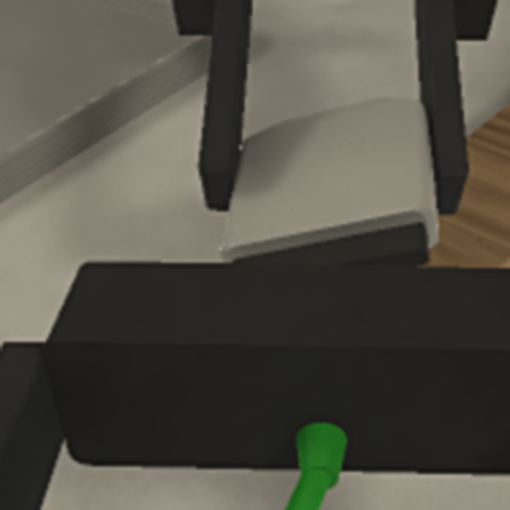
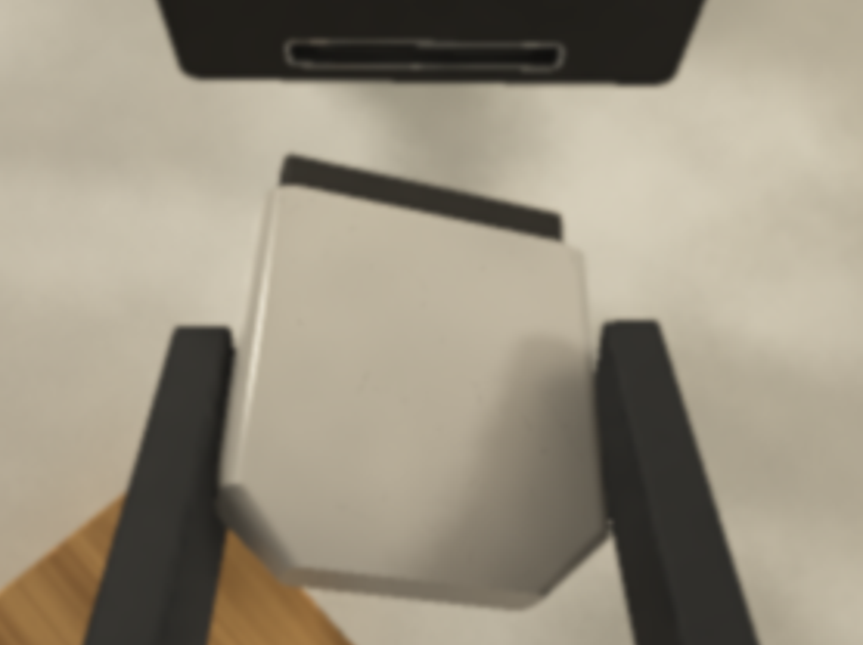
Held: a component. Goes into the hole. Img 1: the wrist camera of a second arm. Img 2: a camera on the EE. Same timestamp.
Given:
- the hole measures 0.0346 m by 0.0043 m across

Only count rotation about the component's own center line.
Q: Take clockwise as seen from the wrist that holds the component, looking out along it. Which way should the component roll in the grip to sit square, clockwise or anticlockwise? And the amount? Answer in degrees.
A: Anticlockwise, 18°
